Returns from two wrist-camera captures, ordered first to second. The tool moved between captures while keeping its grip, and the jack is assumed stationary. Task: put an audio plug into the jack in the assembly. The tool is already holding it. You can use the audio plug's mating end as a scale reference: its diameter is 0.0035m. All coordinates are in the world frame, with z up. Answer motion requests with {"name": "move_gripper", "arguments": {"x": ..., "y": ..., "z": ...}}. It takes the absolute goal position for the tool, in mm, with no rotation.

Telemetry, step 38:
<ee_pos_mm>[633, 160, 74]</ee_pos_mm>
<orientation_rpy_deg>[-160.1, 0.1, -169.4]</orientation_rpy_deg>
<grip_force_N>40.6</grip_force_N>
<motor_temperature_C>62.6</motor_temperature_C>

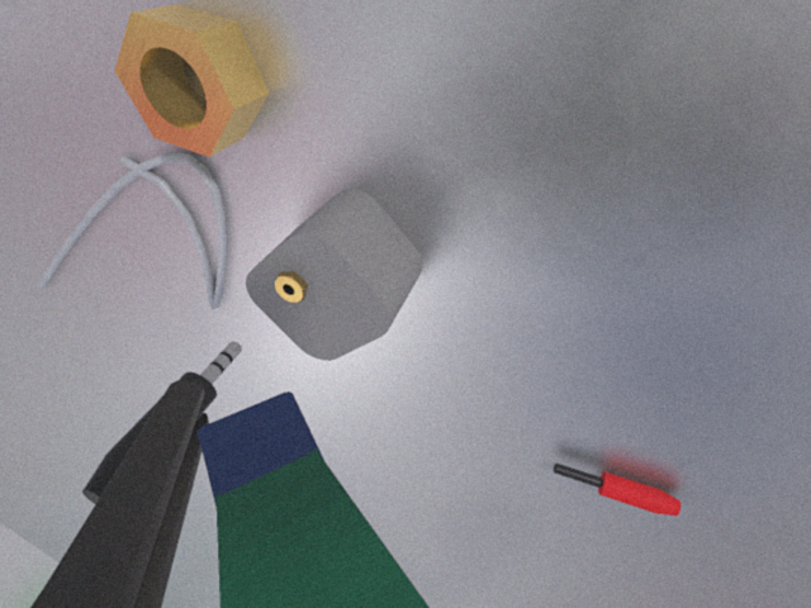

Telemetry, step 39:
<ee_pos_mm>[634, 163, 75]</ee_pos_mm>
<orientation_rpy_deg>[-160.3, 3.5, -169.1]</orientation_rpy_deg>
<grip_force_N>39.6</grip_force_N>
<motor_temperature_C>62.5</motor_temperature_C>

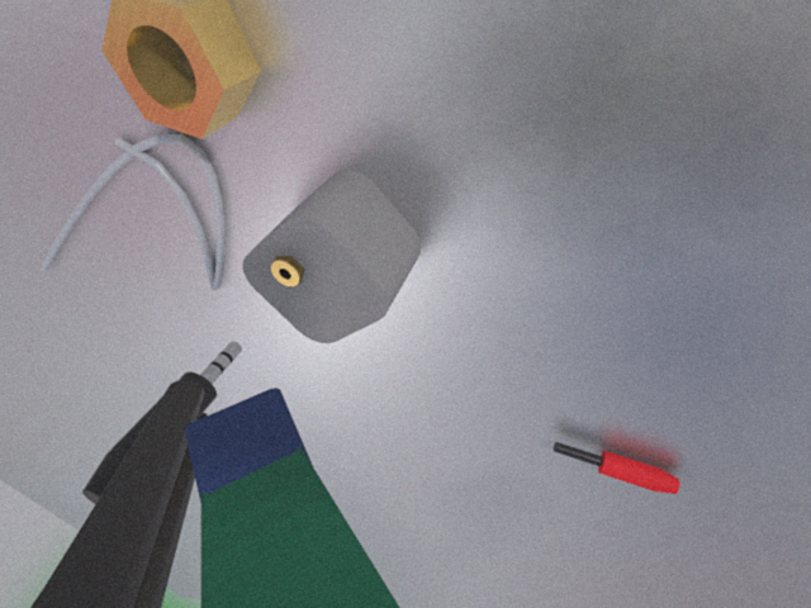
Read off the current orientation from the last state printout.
[-160.3, 3.5, -169.1]
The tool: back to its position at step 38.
{"name": "move_gripper", "arguments": {"x": 633, "y": 160, "z": 74}}
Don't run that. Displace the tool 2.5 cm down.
{"name": "move_gripper", "arguments": {"x": 634, "y": 163, "z": 50}}
